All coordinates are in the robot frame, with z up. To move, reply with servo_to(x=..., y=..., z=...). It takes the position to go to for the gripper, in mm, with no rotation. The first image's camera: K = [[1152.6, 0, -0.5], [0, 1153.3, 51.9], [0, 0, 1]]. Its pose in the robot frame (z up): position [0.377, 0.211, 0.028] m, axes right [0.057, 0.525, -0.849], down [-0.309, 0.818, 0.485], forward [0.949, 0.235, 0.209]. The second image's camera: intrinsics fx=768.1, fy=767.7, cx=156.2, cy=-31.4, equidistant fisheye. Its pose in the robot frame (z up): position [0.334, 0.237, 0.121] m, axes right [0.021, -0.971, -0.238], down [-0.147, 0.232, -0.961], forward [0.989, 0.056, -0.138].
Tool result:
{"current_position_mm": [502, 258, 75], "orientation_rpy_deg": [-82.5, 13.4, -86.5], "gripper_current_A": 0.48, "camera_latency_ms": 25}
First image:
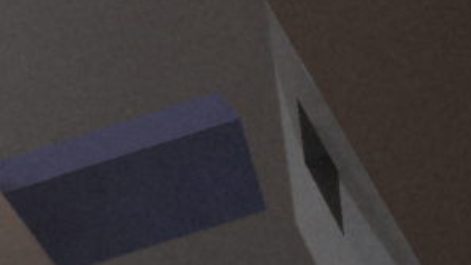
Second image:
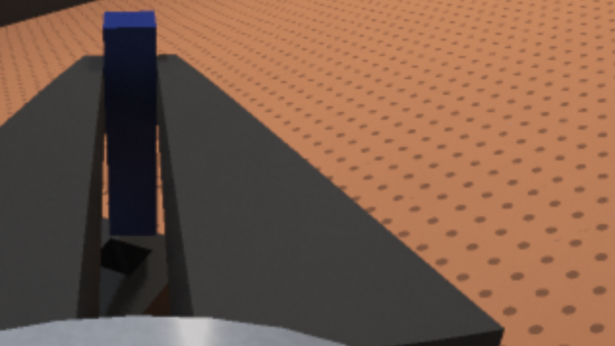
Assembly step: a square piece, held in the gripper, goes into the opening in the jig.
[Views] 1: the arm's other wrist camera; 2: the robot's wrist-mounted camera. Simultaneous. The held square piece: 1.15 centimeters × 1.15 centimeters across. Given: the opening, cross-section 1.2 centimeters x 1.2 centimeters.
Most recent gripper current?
0.48 A
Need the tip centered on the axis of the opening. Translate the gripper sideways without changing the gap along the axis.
servo_to(x=498, y=261, z=75)
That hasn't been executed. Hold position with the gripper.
servo_to(x=502, y=258, z=75)
